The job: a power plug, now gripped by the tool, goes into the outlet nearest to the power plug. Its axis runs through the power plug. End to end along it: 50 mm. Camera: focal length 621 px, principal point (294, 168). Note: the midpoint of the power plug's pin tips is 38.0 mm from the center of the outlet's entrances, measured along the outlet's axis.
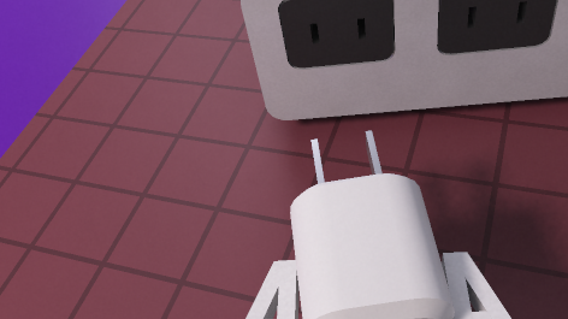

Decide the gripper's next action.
Tilt the power plug's tail end 7° to the left and 2° nearer to the camera, pivoting on its leading end. Shift the power plug 3.4 mm nearer to the camera. Then guide it straight in.
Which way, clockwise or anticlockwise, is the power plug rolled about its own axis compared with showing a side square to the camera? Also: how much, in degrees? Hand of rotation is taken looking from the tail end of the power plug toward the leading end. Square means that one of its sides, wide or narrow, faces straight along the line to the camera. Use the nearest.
clockwise, 4°
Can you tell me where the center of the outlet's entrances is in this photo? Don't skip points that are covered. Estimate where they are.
(338, 31)
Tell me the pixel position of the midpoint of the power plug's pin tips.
(342, 142)
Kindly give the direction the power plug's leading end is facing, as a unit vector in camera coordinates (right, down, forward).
[-0.10, -0.78, 0.62]
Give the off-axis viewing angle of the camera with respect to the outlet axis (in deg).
37°
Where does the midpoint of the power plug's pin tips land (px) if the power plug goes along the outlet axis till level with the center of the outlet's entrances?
(338, 41)
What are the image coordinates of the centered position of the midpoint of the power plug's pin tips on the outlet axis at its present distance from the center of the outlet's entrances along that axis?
(341, 132)
